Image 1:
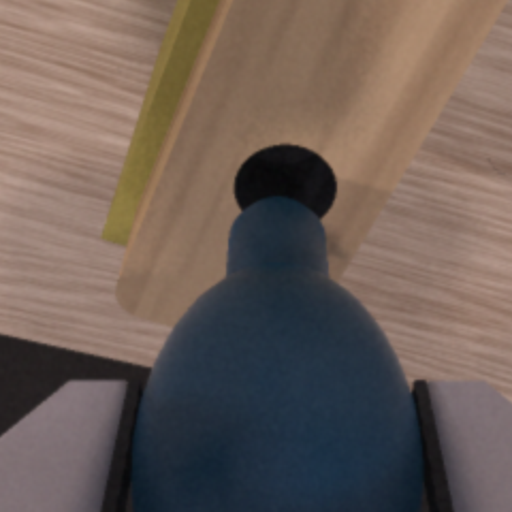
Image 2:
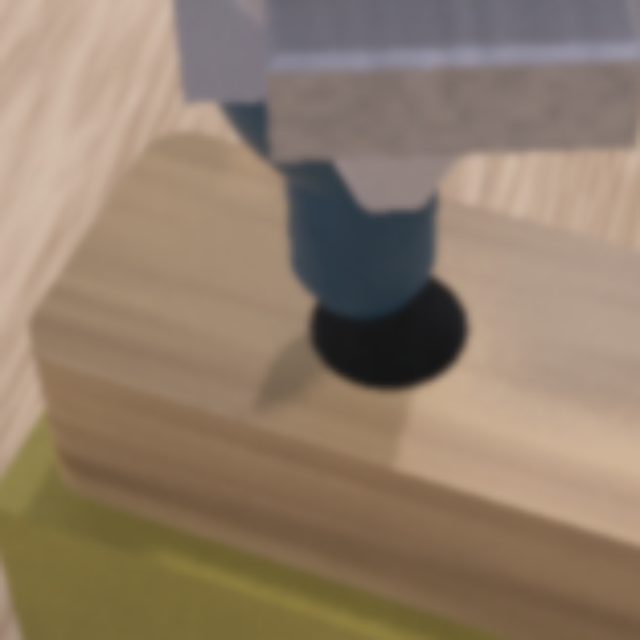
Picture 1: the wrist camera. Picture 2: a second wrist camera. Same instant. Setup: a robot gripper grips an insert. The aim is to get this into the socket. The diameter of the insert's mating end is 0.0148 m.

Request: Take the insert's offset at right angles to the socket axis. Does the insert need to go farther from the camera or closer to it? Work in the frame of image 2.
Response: Closer to the camera, by 1.2 mm.

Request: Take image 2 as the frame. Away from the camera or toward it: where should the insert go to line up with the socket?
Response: Toward it

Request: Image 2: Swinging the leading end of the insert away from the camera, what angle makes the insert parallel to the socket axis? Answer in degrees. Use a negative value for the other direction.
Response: 0
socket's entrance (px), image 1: (285, 189)
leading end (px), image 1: (277, 227)
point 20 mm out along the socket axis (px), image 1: (286, 266)
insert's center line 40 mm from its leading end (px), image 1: (277, 433)
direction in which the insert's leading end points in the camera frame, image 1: [0.00, -0.55, 0.84]
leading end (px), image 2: (362, 273)
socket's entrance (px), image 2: (388, 325)
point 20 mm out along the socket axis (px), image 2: (389, 192)
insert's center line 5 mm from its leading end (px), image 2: (362, 240)
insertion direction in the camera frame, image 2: [0.00, 0.75, 0.67]
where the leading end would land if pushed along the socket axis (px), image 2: (363, 317)
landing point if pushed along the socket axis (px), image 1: (277, 202)
